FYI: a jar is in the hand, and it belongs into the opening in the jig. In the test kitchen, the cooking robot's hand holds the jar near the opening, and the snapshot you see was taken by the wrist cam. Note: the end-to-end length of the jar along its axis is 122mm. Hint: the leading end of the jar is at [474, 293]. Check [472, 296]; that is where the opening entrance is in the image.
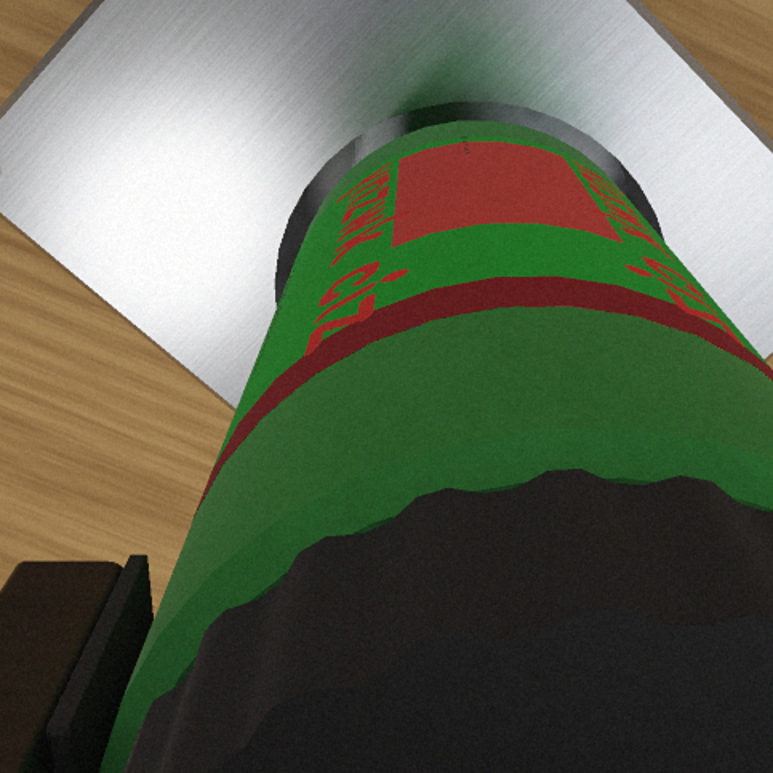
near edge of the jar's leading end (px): [462, 131]

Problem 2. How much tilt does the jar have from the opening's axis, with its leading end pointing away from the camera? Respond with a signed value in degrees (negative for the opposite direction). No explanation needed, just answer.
2

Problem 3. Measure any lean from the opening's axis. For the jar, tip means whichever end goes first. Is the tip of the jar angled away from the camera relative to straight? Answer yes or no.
yes
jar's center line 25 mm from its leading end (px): [483, 350]

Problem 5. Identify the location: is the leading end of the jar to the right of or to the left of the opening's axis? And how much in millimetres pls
0.3 mm right
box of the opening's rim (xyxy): [275, 102, 669, 469]

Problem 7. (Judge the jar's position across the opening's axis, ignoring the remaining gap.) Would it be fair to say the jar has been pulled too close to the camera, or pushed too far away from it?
pulled

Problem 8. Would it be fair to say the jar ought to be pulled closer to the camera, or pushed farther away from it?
pushed

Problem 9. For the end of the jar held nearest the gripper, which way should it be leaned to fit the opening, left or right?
left

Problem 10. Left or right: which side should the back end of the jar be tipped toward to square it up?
Left
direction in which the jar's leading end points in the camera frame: [-0.03, -0.24, 0.97]
